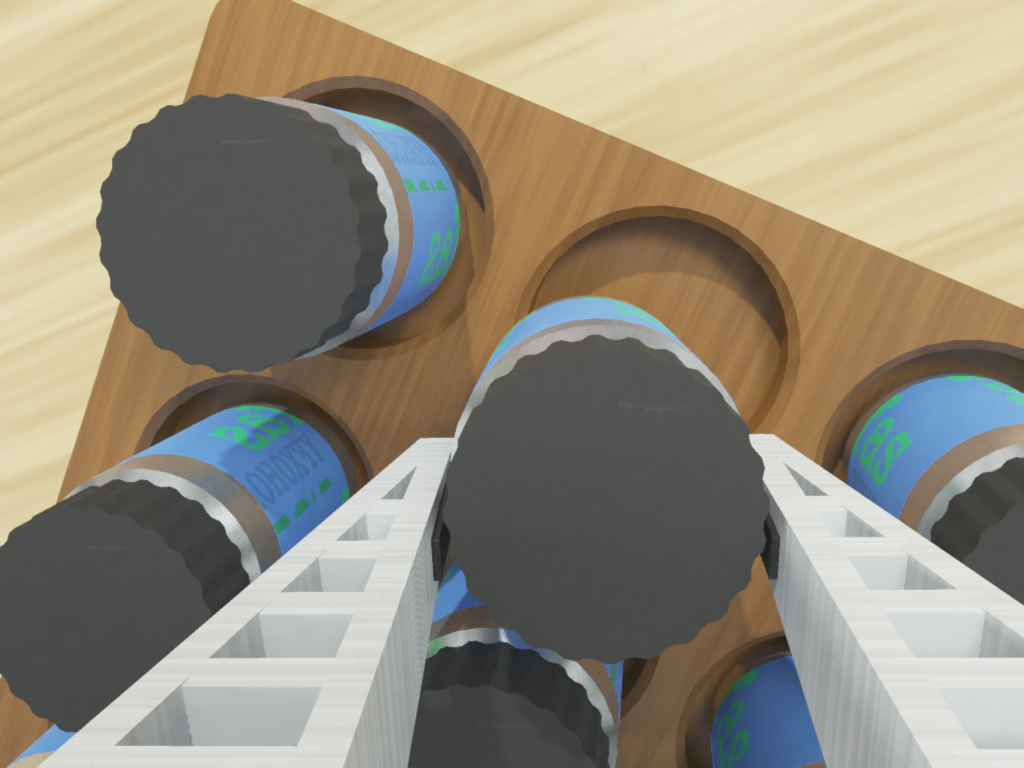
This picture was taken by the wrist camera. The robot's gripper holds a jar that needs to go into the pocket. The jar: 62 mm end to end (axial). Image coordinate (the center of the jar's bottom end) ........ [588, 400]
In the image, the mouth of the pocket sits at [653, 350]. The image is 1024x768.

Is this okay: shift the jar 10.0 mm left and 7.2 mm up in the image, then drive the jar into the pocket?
No. That move goes the wrong way. Tilt the jar's back end 5 deg left and 2 deg down in the image, pivoting on its leading end. Move the jar 10.0 mm right and 7.2 mm up in the image. Then push it straight in.
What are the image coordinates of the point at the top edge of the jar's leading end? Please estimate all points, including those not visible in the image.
[589, 307]
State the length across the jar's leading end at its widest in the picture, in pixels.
186 px
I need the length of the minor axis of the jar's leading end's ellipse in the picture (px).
181 px
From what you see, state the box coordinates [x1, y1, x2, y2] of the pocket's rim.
[521, 216, 789, 478]
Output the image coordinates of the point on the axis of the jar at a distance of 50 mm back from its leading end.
[600, 479]
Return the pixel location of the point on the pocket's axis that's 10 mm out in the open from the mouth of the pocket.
[653, 361]
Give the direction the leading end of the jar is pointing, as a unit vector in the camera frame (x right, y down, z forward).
[0.05, -0.16, 0.99]
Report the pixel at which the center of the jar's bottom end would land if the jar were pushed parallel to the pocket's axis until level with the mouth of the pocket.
[590, 392]
